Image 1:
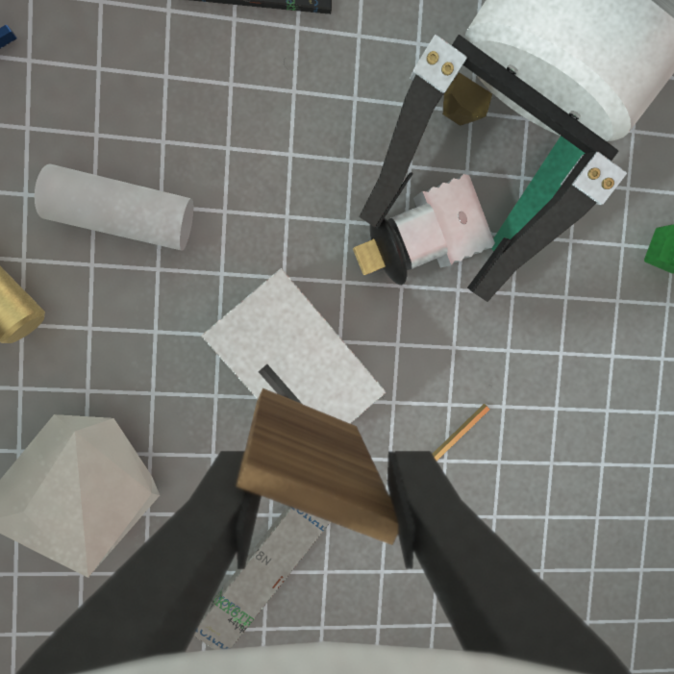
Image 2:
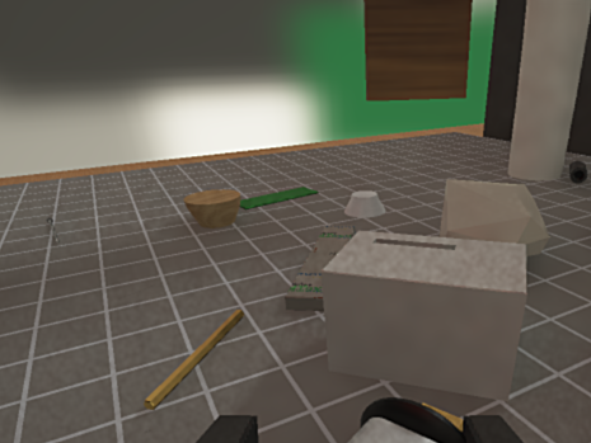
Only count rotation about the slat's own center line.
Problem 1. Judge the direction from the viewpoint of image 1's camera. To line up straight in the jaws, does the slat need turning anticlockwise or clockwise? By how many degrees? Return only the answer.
anticlockwise, 23.6°
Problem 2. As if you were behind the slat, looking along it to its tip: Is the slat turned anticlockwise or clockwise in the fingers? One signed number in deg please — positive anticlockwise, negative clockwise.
-23.6
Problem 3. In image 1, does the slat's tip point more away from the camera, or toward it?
away
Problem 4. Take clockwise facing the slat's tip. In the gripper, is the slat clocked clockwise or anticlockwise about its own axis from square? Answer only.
anticlockwise
